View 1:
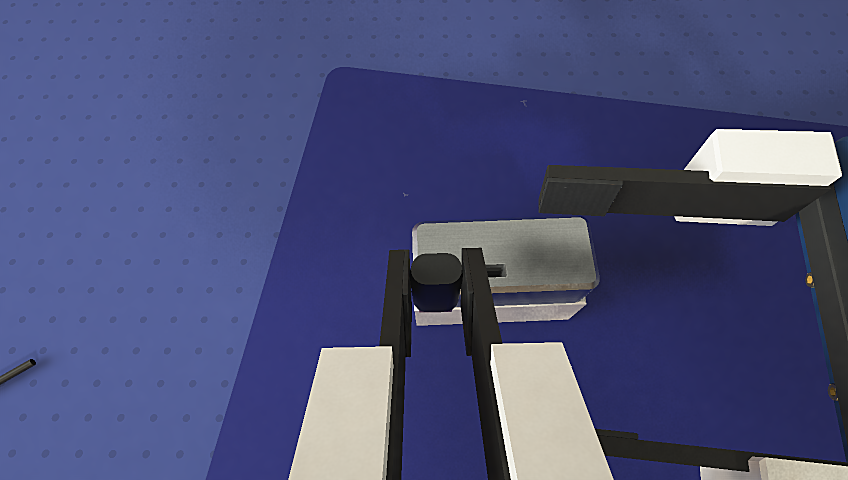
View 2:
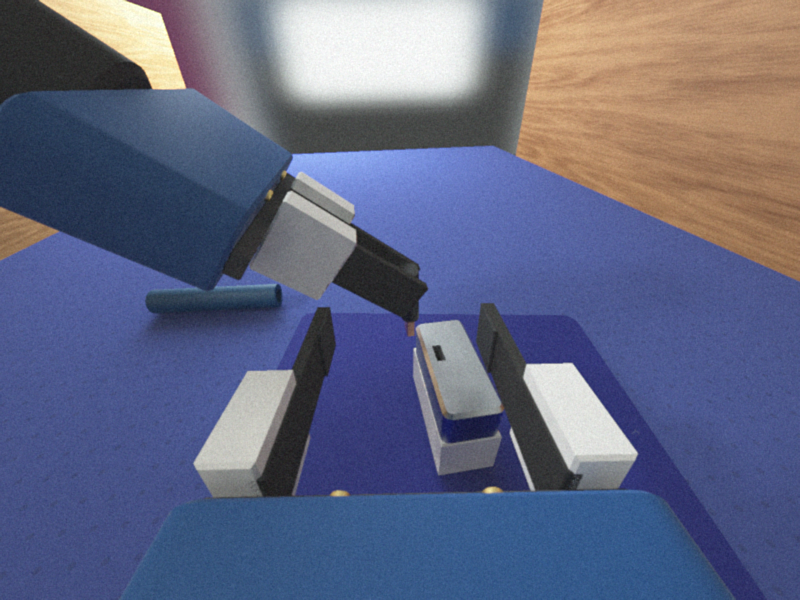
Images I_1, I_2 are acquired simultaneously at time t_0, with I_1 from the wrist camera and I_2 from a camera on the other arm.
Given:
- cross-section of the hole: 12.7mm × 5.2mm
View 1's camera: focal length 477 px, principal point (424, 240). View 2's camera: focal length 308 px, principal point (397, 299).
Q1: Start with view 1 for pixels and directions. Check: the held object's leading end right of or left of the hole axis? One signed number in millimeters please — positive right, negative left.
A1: -17
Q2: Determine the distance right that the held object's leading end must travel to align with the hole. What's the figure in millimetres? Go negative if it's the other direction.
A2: 17
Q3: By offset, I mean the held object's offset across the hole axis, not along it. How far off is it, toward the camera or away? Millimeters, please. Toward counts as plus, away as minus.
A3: +18 mm
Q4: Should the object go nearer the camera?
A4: No
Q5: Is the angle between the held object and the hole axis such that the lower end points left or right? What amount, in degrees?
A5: 0.0°
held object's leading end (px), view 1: (435, 306)
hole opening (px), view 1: (489, 271)
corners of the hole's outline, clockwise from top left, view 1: (472, 265), (505, 263), (506, 276), (473, 278)
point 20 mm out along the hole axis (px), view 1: (496, 252)
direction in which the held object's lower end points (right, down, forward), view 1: [0.01, 0.38, 0.93]
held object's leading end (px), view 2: (409, 330)
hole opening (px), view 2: (438, 352)
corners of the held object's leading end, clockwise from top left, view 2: (404, 324), (411, 323), (414, 336), (407, 336)
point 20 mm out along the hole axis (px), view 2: (440, 326)
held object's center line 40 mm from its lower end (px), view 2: (409, 274)
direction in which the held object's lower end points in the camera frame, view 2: [0.02, 0.82, 0.57]
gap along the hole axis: 1 mm
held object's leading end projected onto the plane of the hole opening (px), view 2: (409, 331)
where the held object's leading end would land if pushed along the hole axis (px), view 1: (435, 307)
